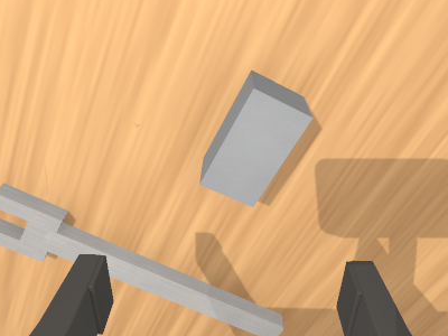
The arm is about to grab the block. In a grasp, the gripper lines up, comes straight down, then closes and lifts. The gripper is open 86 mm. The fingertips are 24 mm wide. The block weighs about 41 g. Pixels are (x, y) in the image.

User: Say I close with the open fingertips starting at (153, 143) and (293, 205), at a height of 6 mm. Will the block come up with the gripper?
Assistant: Yes.
